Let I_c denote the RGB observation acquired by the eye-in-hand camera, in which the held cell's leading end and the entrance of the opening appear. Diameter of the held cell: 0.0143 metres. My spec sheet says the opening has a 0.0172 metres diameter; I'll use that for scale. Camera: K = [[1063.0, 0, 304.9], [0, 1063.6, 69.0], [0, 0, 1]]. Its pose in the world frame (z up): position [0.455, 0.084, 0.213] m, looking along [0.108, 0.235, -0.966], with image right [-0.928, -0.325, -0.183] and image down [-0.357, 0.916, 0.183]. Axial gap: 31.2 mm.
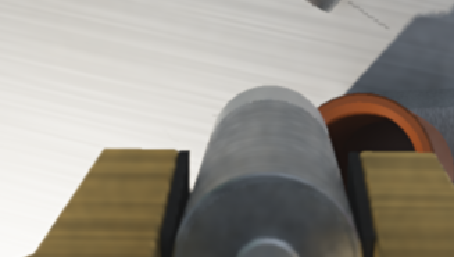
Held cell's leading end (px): [269, 143]
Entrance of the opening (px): [359, 168]
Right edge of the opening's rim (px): [417, 167]
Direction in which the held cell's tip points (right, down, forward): [-0.03, -0.12, 0.99]
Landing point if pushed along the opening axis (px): [317, 150]
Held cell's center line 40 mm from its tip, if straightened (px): [160, 125]
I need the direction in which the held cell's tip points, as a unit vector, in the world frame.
[0.18, 0.14, -0.97]
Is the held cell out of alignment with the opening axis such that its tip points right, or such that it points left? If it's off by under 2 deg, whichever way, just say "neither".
Left
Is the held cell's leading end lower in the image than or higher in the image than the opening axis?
Higher
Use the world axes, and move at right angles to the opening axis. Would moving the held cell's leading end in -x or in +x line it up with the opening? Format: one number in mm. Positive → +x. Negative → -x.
-6.8
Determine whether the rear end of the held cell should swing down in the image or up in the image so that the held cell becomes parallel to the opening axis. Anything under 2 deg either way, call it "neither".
Up
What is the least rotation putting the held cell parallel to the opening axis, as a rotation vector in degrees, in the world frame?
[7, 16, 4]
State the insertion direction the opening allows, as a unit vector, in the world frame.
[-0.12, 0.26, -0.96]
